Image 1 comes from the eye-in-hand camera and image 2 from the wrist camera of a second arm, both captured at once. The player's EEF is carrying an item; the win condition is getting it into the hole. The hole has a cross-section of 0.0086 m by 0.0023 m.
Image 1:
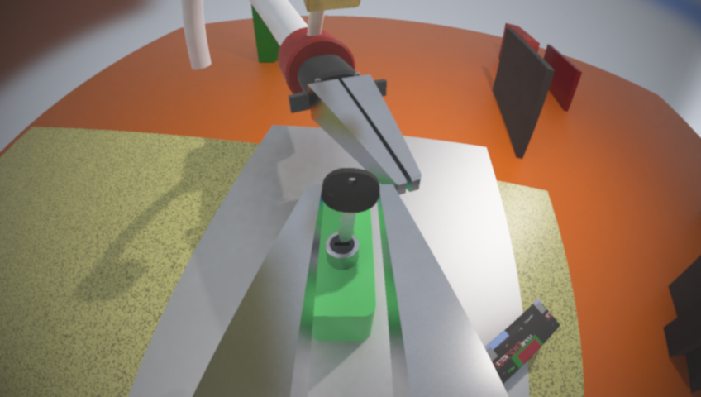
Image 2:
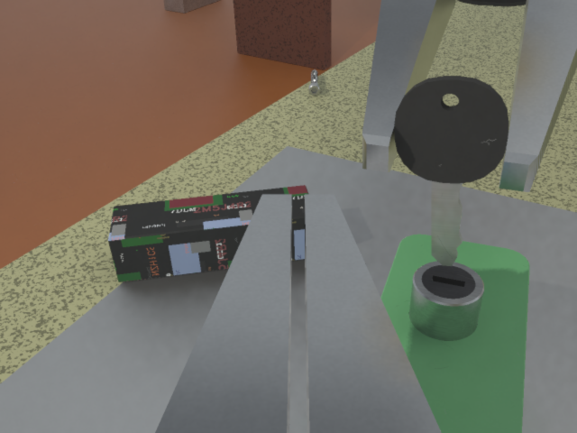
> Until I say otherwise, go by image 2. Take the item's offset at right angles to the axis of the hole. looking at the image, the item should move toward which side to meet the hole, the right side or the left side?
the right side
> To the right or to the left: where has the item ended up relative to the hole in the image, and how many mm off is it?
To the left, 0.9 mm
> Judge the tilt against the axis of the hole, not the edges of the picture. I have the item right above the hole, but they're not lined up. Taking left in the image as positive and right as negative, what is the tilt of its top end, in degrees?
6°
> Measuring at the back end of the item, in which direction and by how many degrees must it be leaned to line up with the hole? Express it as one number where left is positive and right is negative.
-6°
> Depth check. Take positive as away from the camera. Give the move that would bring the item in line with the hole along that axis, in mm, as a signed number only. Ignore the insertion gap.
-1.2
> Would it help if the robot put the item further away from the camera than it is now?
No
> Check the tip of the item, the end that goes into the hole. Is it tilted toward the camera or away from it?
Toward the camera
